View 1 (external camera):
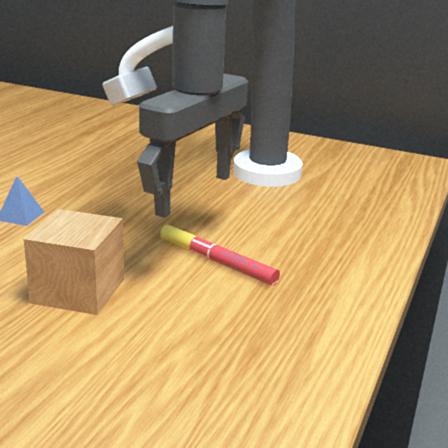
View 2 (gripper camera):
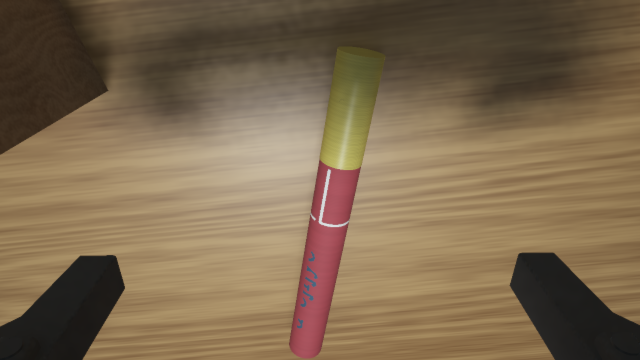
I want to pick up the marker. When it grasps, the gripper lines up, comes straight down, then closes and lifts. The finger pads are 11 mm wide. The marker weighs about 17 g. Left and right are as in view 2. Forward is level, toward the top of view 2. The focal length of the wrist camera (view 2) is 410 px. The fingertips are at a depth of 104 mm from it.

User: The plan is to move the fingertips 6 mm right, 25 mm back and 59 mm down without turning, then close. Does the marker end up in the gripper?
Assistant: Yes.
